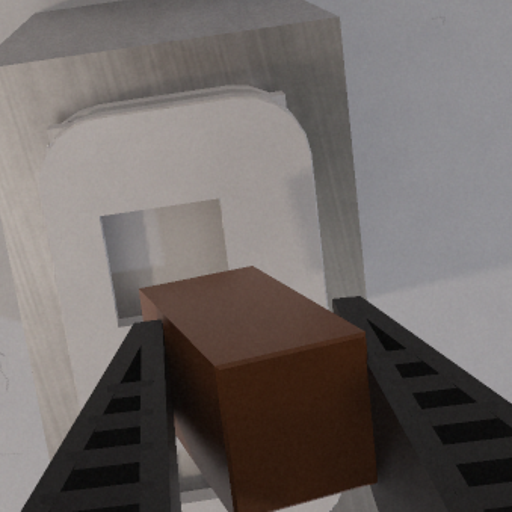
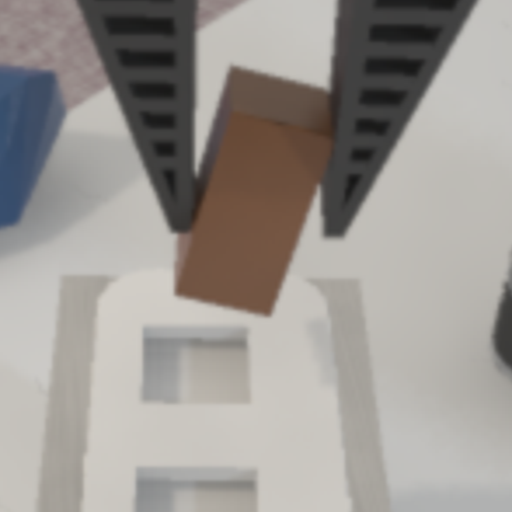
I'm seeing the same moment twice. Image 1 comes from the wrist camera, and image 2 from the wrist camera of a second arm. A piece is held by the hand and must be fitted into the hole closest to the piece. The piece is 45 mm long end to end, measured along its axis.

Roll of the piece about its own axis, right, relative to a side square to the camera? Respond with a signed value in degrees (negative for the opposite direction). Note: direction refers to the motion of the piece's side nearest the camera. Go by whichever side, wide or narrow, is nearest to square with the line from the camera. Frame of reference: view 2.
11

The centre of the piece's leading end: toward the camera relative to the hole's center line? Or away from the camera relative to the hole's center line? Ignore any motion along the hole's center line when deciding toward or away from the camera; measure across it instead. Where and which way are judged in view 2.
Toward

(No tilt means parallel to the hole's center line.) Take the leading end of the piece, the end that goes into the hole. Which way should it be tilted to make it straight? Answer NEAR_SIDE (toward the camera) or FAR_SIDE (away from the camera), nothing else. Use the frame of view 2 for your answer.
FAR_SIDE

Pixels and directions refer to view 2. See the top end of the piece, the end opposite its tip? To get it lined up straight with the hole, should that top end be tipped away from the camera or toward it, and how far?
Toward the camera, 8 degrees.
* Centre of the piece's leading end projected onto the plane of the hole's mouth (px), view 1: (193, 272)
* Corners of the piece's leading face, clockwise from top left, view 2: (177, 244), (264, 264), (268, 317), (175, 296)

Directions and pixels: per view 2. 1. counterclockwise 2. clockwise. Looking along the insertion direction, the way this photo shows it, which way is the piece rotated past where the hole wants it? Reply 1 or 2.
2

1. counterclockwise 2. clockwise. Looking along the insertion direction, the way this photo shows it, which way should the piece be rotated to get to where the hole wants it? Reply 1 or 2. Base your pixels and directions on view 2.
1
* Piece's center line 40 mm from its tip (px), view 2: (274, 121)
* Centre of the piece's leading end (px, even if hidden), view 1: (203, 333)
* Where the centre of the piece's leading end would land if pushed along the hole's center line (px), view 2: (217, 372)
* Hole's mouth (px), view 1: (168, 263)
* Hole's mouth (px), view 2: (196, 363)
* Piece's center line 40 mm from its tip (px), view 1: (287, 413)
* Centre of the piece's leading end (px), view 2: (221, 279)

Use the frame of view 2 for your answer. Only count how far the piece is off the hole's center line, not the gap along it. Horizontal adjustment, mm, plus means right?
-5.0 mm

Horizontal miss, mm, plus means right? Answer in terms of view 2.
5.0 mm
